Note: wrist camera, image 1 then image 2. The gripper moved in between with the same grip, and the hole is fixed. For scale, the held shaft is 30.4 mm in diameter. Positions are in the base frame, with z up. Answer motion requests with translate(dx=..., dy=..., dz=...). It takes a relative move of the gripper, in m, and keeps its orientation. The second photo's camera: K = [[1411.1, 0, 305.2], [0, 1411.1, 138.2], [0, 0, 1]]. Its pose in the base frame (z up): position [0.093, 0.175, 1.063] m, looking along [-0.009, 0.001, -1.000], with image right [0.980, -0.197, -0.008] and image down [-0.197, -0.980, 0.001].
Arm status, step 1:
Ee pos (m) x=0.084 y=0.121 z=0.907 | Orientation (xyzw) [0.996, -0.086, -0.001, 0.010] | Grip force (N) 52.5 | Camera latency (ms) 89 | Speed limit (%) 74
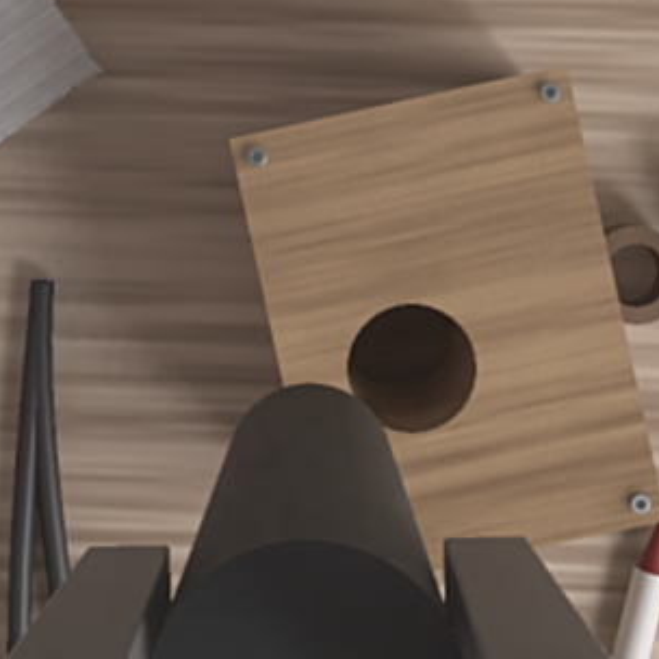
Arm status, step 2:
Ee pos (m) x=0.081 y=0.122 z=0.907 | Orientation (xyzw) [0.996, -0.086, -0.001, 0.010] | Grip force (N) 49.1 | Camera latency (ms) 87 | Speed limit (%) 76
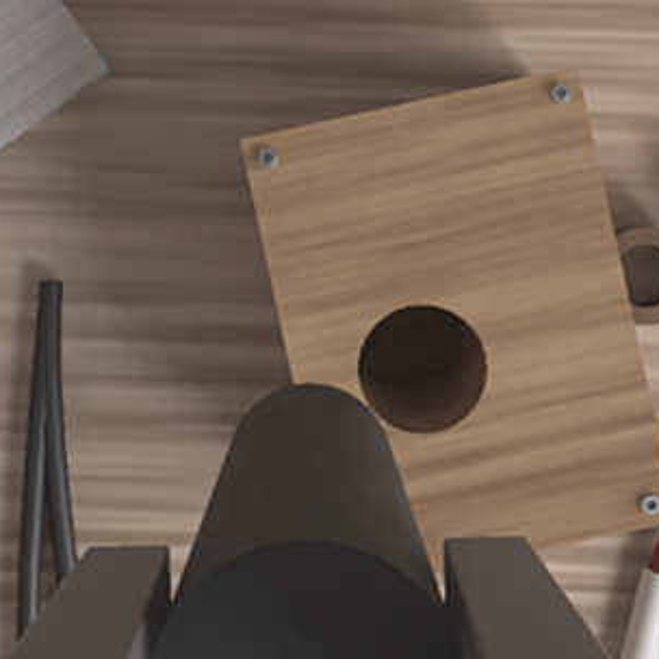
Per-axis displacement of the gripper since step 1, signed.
x=-0.003 y=0.001 z=0.000
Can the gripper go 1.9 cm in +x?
translate(dx=0.019, dy=0.000, dz=0.000)
